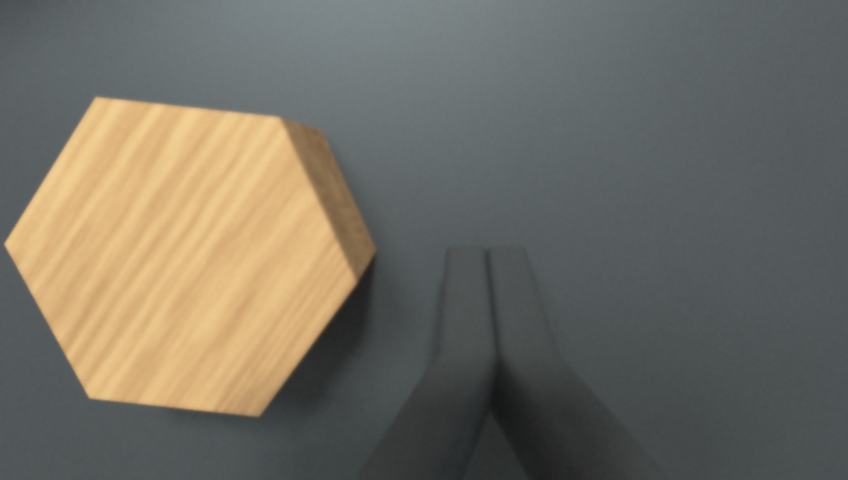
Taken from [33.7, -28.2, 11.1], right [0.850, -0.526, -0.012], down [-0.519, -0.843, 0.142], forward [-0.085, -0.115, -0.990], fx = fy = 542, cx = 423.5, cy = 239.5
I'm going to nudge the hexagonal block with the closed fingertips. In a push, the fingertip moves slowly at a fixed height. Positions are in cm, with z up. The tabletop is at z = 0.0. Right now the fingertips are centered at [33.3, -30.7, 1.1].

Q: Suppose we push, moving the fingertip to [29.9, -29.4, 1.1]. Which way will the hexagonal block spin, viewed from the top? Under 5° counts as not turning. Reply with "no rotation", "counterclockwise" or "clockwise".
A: clockwise

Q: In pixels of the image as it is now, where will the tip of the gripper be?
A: [293, 317]
